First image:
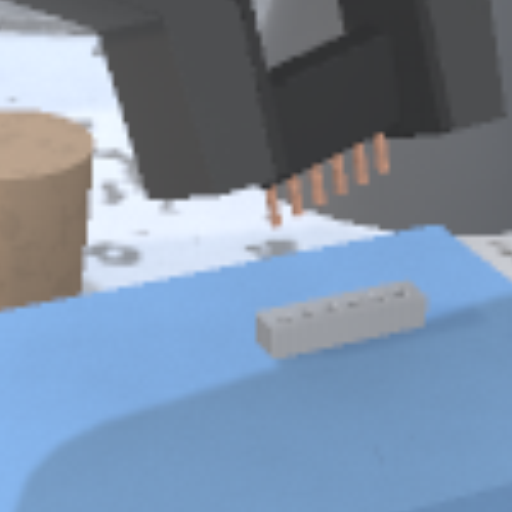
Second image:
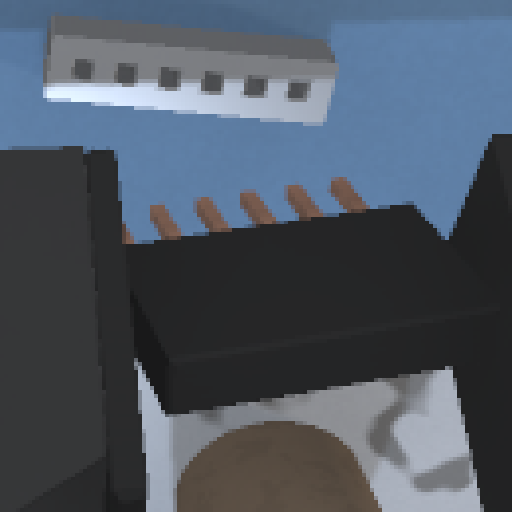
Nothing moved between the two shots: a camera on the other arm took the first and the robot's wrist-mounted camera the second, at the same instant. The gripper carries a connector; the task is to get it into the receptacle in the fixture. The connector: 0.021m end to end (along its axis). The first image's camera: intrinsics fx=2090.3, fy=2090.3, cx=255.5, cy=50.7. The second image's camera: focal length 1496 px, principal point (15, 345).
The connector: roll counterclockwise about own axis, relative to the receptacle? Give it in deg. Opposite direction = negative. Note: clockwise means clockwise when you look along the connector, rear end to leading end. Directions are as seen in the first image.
8

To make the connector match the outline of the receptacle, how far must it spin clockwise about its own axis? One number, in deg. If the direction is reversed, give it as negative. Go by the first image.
8

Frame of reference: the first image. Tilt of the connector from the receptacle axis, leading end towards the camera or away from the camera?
away

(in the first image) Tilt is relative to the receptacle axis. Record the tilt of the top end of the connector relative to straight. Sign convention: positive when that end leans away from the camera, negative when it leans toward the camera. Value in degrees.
-7°

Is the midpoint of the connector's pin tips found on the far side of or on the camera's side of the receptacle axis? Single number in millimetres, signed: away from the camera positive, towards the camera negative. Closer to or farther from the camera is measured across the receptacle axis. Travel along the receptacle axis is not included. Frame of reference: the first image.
1.6

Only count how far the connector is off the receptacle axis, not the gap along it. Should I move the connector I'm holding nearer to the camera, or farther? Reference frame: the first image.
I should move it nearer.

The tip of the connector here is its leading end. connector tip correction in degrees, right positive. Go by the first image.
-10

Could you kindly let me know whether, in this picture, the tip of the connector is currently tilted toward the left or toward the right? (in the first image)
The tip is tilted toward the right.
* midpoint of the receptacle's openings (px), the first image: (342, 304)
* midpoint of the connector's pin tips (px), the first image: (330, 198)
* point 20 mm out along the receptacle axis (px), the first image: (351, 165)
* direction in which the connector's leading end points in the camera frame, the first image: [0.14, 0.88, 0.46]
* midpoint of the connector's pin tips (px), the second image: (224, 200)
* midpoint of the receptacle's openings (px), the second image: (191, 81)
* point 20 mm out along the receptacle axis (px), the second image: (225, 205)
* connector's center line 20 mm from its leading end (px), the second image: (334, 357)
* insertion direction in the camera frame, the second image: [-0.02, -0.57, 0.82]
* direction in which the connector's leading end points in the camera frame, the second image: [-0.23, -0.57, 0.79]
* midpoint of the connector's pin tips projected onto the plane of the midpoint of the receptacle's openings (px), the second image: (200, 112)
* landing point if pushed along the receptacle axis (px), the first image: (324, 297)

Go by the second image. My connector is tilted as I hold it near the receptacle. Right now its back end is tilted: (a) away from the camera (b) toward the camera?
a

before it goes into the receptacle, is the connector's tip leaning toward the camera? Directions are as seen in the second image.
yes
